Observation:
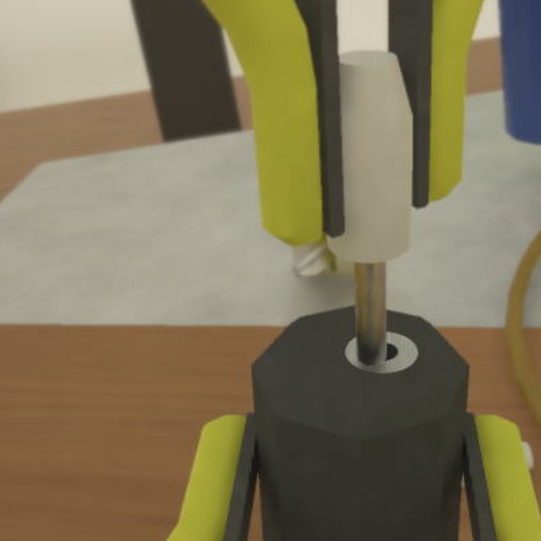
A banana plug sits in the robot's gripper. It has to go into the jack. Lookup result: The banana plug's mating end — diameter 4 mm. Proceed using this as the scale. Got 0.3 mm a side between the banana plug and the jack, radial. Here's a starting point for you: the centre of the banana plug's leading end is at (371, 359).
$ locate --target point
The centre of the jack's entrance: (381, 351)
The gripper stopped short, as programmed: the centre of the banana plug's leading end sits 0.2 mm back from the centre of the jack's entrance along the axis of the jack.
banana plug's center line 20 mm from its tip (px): (369, 227)
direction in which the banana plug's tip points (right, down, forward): [0.02, 0.90, 0.43]
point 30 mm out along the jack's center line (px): (383, 141)
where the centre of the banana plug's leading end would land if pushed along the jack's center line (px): (371, 360)
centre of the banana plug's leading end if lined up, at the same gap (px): (381, 350)
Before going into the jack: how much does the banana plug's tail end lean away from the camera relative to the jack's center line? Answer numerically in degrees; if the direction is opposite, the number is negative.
-3
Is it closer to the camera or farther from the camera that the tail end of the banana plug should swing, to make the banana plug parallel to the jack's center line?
farther
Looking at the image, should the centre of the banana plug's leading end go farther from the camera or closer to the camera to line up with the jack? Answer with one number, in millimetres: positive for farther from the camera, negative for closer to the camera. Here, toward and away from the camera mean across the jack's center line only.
2
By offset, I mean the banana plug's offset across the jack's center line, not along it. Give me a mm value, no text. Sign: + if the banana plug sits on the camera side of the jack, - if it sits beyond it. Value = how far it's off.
2
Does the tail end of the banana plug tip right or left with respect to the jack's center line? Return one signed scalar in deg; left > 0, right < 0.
1
